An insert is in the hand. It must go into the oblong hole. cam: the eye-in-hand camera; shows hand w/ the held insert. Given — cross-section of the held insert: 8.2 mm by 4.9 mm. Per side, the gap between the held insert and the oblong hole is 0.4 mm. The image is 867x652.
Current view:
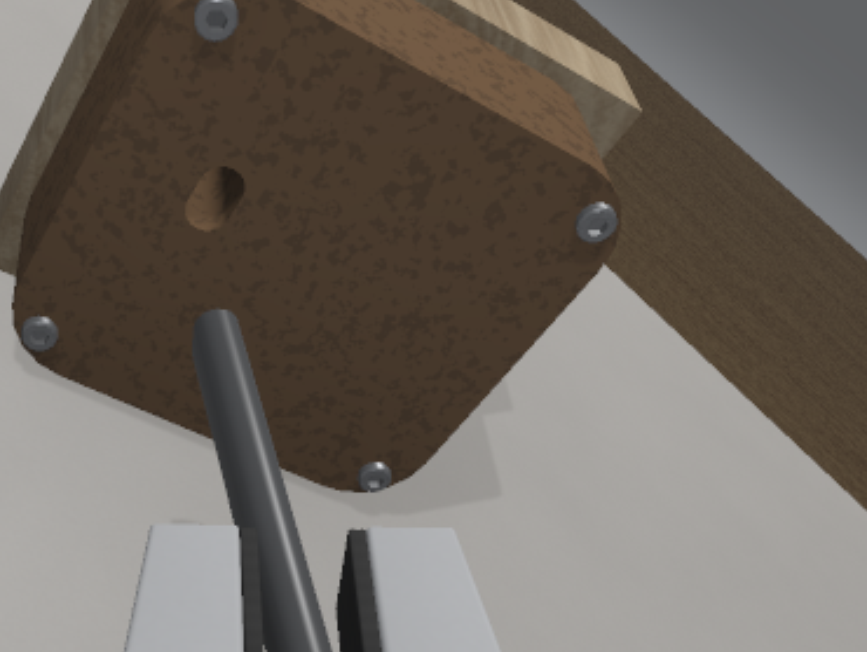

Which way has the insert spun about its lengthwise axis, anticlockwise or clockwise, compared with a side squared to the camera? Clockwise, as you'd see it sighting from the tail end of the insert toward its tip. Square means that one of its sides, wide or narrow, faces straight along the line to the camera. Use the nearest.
clockwise
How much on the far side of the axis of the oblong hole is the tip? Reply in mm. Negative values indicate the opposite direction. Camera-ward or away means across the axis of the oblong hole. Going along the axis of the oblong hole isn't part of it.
-0.3
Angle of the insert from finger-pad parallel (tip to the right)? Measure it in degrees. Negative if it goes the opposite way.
-9.4
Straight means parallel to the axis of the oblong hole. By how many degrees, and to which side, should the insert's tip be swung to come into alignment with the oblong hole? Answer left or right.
8.5 degrees, right
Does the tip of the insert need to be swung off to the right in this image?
Yes.
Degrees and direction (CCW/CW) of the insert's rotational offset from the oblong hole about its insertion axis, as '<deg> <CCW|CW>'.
27.6 CCW
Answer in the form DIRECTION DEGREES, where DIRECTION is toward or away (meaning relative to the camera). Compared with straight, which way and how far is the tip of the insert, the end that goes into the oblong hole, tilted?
toward 5.9
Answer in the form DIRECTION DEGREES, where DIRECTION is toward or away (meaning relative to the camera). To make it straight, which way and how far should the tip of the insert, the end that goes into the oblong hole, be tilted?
away 5.9
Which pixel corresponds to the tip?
[214, 338]
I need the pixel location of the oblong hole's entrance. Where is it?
[214, 199]
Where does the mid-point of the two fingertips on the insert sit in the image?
[297, 568]
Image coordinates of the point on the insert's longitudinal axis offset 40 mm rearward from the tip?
[292, 630]
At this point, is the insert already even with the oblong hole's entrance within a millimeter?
no
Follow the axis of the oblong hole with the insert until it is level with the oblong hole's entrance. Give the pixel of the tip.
[208, 197]
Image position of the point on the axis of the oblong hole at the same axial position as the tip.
[221, 341]
